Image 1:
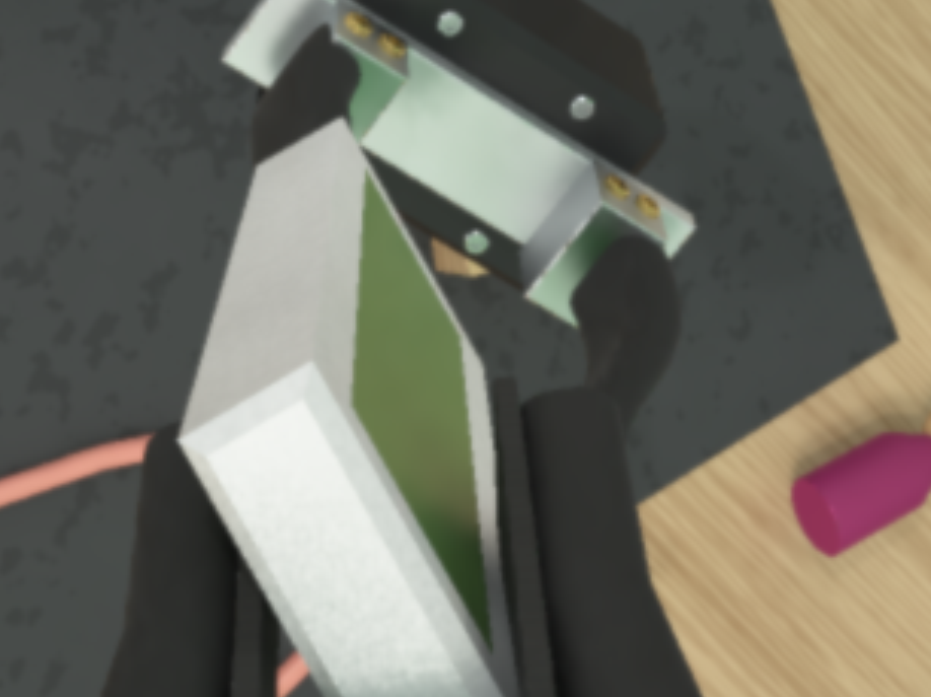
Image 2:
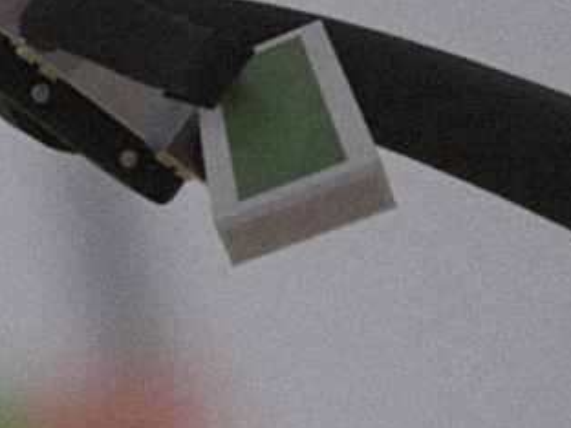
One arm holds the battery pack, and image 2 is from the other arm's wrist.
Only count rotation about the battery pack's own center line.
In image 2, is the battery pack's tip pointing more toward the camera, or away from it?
toward
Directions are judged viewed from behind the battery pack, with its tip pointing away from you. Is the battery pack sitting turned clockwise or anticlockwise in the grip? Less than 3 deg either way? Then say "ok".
anticlockwise
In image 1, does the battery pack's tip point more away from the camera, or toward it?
away
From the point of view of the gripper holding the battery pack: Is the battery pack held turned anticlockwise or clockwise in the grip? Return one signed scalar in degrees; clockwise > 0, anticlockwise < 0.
-27
